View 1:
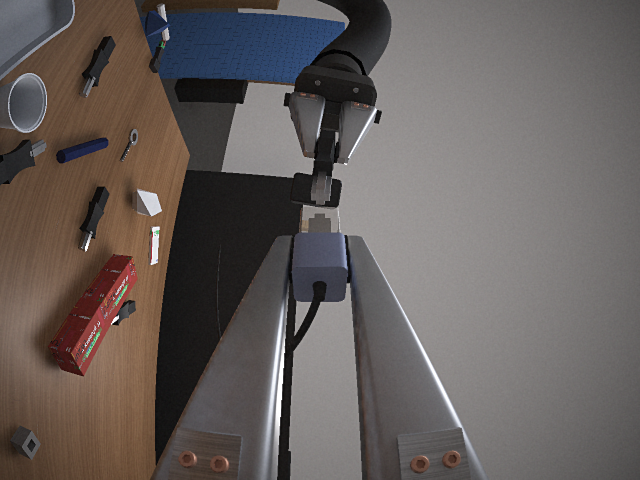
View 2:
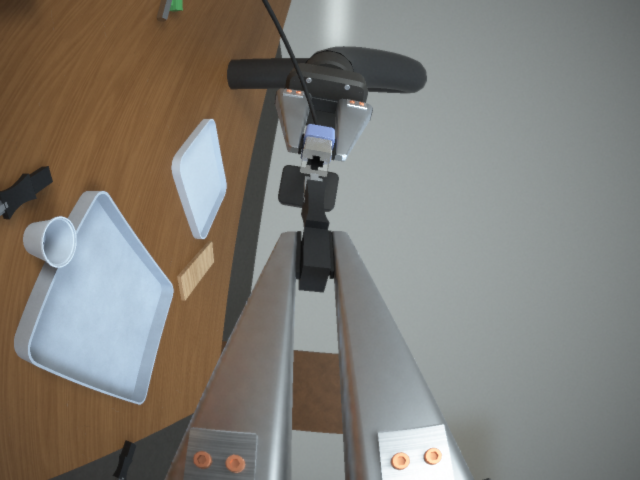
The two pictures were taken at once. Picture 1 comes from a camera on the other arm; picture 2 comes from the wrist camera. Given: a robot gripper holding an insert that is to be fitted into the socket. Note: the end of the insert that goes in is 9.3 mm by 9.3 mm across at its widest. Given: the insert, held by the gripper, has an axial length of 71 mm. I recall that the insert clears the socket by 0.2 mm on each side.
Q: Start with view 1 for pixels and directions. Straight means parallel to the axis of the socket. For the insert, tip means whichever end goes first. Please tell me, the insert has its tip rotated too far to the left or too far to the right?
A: Too far to the left.
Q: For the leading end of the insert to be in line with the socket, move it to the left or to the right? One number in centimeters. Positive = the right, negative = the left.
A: -0.03
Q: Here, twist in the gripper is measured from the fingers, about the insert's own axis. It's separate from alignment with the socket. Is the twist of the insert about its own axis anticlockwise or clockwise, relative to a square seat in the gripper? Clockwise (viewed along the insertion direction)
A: Clockwise
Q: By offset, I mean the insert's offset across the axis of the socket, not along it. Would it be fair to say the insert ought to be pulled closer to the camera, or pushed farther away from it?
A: pushed
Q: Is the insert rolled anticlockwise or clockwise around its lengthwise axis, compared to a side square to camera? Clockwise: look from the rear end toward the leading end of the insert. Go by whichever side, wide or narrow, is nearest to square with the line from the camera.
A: Clockwise
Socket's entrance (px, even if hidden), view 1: [319, 222]
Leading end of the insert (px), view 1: [320, 197]
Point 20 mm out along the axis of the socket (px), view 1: [319, 197]
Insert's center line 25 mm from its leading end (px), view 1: [323, 172]
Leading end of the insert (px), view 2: [313, 180]
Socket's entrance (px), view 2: [315, 163]
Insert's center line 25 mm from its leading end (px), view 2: [313, 207]
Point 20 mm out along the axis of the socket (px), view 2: [312, 180]
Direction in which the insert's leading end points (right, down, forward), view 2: [-0.02, -0.67, 0.75]
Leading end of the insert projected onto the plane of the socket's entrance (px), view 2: [315, 165]
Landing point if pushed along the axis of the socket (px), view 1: [320, 219]
